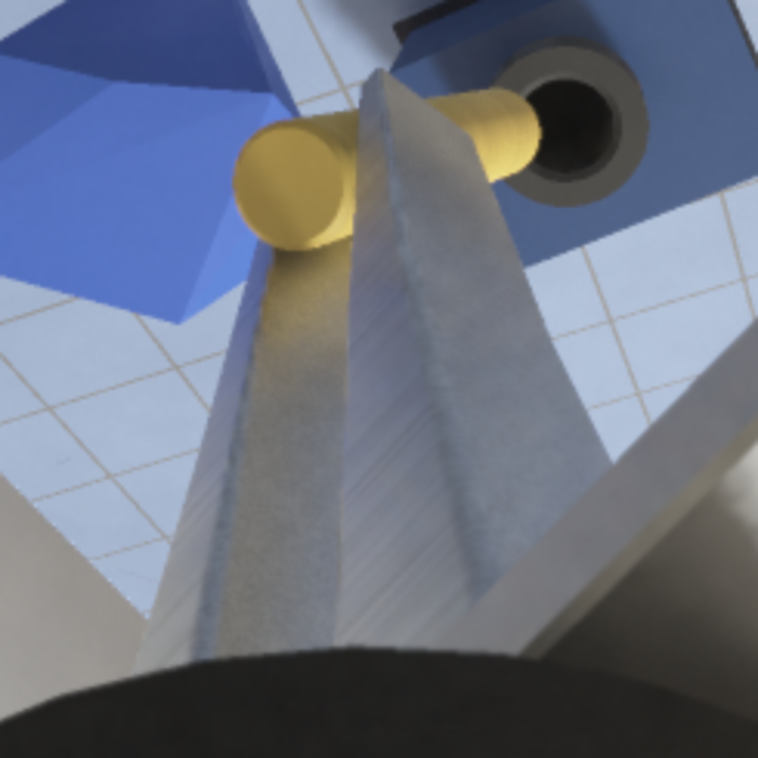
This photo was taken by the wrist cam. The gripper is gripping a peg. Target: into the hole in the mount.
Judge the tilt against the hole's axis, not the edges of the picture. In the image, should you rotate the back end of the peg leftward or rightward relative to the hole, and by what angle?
Rightward, 13°
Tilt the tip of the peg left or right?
Left
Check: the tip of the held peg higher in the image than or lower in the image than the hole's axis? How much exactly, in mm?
2 mm higher
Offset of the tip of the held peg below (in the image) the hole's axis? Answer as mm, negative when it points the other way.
-2
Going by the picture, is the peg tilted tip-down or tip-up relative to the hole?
tip-down
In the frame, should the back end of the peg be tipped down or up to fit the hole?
down
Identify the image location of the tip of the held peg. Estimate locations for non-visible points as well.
(498, 131)
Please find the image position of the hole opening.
(564, 127)
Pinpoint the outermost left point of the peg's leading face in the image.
(461, 130)
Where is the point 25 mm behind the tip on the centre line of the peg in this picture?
(453, 143)
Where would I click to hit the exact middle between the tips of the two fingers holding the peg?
(370, 163)
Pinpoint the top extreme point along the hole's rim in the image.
(566, 80)
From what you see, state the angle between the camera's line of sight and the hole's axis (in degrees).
14
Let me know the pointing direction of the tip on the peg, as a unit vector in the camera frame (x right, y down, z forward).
[0.34, -0.04, 0.94]
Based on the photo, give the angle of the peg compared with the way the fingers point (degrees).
26
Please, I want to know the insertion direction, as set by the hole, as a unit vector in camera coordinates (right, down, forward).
[0.13, -0.22, 0.97]
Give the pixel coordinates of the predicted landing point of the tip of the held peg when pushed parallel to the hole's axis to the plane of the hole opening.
(500, 116)
